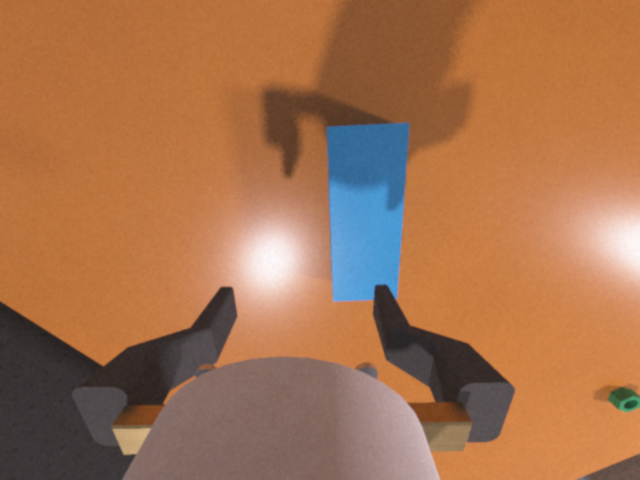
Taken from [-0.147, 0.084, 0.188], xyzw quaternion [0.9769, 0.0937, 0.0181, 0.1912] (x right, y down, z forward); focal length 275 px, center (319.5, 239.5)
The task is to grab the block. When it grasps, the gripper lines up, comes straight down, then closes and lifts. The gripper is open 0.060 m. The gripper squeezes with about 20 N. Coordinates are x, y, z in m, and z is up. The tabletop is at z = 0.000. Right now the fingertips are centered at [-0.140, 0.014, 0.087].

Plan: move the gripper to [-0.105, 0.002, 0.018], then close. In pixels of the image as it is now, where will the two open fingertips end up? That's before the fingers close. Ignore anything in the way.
[313, 267] and [400, 266]

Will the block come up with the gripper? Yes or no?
Yes
